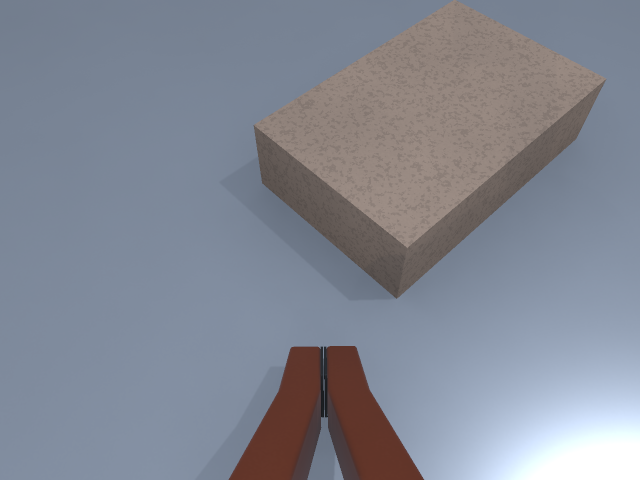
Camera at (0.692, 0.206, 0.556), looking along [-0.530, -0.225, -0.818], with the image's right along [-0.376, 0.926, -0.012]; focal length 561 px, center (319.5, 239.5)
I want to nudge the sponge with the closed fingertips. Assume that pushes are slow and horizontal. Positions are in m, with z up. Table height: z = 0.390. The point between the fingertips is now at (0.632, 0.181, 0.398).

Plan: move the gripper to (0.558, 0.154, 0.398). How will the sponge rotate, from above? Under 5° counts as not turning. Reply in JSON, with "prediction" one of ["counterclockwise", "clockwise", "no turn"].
{"prediction": "clockwise"}
